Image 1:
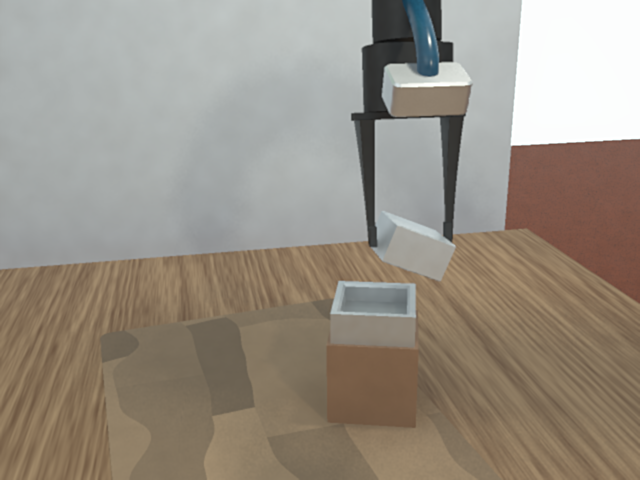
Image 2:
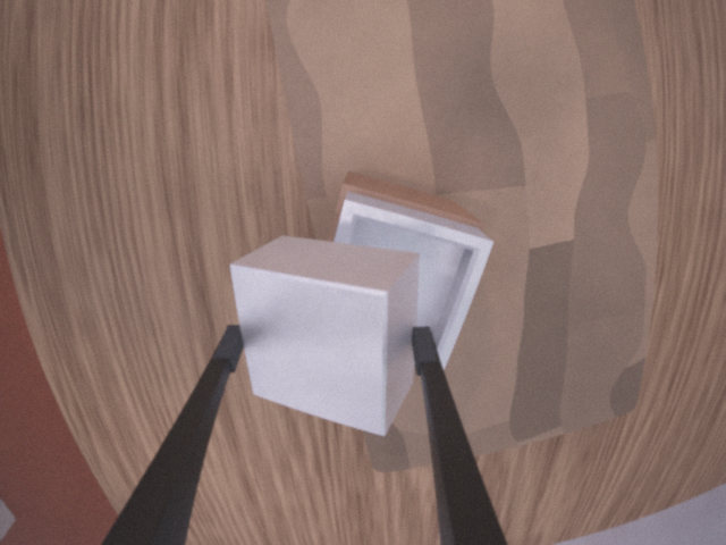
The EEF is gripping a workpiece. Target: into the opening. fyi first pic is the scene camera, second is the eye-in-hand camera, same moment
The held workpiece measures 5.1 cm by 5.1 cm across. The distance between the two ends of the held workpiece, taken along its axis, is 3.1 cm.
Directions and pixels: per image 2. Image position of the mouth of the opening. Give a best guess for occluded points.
(399, 292)
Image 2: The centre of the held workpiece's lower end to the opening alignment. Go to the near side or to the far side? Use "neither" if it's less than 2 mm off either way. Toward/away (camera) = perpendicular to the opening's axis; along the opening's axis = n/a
far side
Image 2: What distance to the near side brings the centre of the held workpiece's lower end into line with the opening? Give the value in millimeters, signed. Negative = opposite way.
-8.3
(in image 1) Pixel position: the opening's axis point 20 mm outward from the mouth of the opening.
(375, 275)
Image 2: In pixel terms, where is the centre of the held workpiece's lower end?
(349, 309)
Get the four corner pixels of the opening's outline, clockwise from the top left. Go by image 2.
(356, 219), (474, 251), (435, 355), (326, 330)
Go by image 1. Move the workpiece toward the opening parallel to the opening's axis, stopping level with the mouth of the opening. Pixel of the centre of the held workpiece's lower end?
(401, 299)
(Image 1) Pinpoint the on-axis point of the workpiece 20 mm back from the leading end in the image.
(412, 240)
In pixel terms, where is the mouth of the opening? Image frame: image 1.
(374, 298)
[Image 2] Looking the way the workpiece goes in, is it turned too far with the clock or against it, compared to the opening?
Against it
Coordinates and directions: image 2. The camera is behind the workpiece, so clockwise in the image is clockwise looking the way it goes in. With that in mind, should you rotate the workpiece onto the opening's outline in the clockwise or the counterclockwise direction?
Rotate it in the clockwise direction.
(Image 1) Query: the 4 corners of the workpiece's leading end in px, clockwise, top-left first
(368, 244), (420, 263), (438, 281), (382, 261)
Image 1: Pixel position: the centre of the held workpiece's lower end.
(402, 262)
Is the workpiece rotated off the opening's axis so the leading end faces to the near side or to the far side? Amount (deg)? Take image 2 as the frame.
2° to the near side
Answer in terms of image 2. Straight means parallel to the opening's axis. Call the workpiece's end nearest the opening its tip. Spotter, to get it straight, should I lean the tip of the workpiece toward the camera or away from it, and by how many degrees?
Away from the camera, 2°
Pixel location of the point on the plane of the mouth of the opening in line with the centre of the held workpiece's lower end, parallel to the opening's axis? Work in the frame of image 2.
(351, 278)
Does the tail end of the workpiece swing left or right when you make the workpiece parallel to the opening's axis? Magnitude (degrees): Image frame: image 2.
24° right
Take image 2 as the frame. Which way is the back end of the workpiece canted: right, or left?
It's canted left.
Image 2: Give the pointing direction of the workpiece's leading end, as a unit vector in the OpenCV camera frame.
[0.40, -0.37, 0.84]
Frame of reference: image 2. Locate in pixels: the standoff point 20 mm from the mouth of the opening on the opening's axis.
(403, 311)
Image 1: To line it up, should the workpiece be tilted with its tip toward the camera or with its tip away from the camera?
Tilt it 10° with its tip away from the camera.
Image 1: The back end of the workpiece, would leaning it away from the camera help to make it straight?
No
